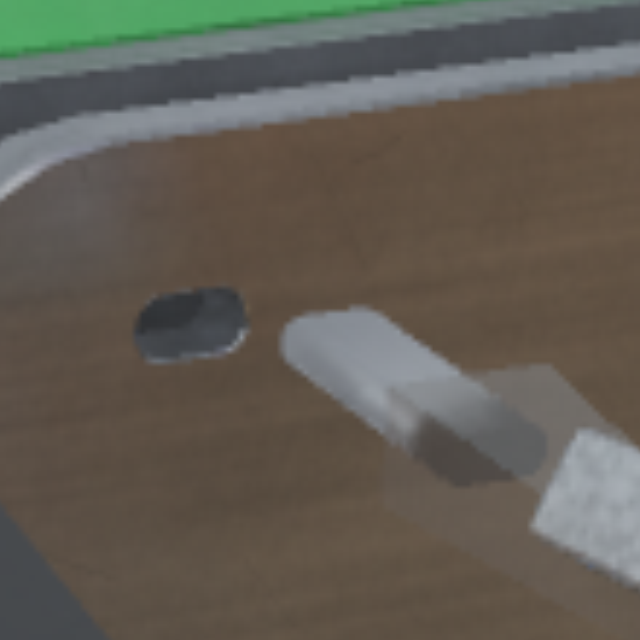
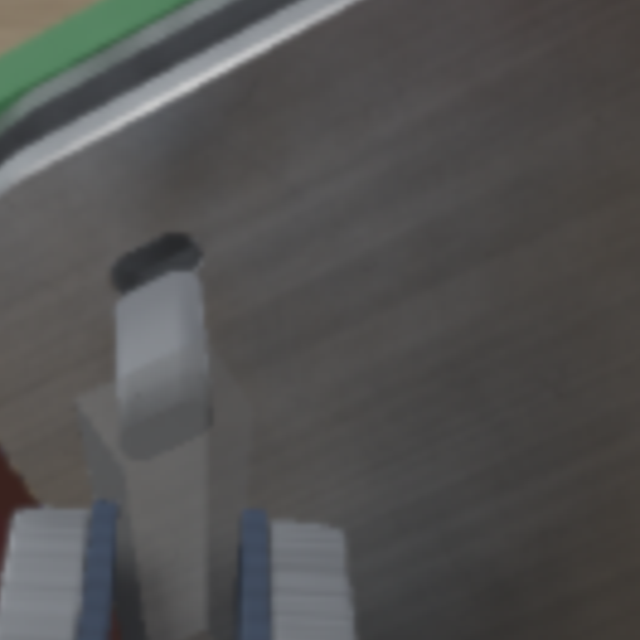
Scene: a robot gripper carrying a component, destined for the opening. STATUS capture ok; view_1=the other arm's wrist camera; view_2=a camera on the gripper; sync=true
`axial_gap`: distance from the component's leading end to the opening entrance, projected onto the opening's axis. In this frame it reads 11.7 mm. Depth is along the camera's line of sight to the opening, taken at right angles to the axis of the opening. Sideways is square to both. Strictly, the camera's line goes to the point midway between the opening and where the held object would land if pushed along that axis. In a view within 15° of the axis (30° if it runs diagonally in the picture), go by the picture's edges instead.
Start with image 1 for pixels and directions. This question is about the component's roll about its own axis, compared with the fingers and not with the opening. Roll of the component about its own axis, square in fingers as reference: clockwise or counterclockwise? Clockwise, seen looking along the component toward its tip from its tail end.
counterclockwise
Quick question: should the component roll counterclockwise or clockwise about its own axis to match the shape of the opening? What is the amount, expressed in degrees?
1° counterclockwise
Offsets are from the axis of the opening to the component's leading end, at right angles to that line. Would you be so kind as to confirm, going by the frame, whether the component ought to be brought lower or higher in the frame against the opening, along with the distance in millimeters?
Lower, 3.1 mm
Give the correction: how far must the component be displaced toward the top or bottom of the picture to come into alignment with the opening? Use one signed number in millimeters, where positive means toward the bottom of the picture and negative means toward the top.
+3.1 mm
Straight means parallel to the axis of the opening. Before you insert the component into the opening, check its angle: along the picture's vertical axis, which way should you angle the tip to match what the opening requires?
Down
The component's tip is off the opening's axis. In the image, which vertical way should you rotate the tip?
Down
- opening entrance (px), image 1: x=192, y=324
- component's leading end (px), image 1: x=329, y=335
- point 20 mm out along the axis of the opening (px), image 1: x=384, y=430
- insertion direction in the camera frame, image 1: [-0.36, -0.12, 0.92]
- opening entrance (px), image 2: x=155, y=267
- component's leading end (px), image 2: x=157, y=298
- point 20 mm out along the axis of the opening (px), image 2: x=152, y=392
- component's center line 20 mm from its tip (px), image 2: x=168, y=464
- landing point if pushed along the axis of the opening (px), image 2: x=159, y=230
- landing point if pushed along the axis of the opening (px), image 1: x=219, y=277
